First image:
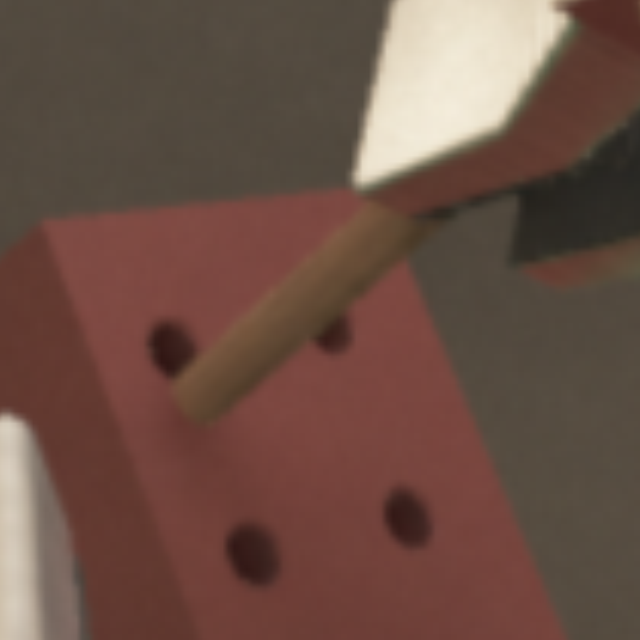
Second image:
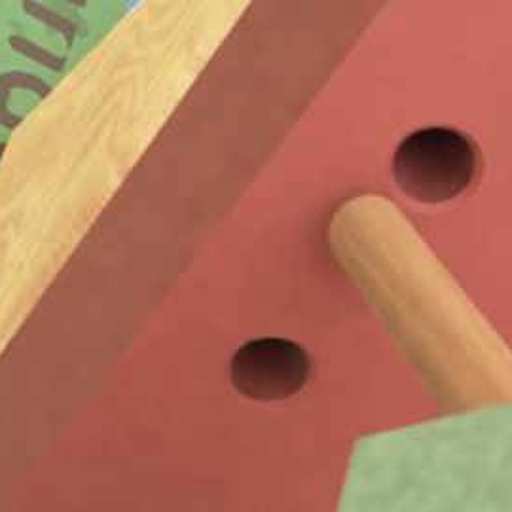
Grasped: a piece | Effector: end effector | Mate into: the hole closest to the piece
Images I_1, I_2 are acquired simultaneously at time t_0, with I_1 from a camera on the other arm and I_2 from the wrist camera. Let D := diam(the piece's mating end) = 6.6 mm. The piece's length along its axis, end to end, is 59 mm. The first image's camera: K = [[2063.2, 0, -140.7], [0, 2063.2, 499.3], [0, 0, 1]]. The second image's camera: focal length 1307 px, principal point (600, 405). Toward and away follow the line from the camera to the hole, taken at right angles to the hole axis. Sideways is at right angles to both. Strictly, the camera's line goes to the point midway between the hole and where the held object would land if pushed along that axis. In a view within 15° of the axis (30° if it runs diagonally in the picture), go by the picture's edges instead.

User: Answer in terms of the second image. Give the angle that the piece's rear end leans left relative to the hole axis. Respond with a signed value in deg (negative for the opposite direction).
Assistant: -10.6

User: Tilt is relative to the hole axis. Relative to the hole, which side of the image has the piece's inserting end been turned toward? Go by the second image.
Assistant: Left

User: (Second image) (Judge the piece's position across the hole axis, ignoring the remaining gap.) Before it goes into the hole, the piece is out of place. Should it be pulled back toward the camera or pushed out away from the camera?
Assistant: Pulled back

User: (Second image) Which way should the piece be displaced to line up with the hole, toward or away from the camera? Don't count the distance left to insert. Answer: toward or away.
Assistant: toward

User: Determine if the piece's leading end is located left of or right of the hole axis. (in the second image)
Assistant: Left

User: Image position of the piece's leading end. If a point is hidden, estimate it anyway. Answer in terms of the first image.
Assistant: (196, 400)

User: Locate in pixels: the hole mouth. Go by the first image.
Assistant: (177, 350)

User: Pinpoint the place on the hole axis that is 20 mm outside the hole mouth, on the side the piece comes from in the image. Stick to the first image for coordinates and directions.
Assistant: (288, 272)

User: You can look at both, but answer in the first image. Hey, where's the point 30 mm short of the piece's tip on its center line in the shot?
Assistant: (376, 240)

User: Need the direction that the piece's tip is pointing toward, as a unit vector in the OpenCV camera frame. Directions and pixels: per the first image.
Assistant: [-0.49, 0.51, 0.71]

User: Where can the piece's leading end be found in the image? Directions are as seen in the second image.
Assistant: (366, 231)

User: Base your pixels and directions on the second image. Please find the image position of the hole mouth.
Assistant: (435, 169)

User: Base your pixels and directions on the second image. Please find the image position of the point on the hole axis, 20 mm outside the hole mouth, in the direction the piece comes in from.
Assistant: (482, 292)

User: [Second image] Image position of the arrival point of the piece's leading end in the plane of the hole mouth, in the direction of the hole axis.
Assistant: (361, 214)

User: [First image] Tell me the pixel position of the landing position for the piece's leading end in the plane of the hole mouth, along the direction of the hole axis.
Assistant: (181, 410)

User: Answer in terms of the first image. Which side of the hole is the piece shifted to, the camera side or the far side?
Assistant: The camera side, 4.8 mm.

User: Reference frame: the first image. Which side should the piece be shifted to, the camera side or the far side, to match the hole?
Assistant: The far side, 4.8 mm.

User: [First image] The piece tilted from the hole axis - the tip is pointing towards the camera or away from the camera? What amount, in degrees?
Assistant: Towards, 8.4°

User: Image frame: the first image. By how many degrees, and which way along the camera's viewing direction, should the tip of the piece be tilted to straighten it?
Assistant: 8.4° away from the camera
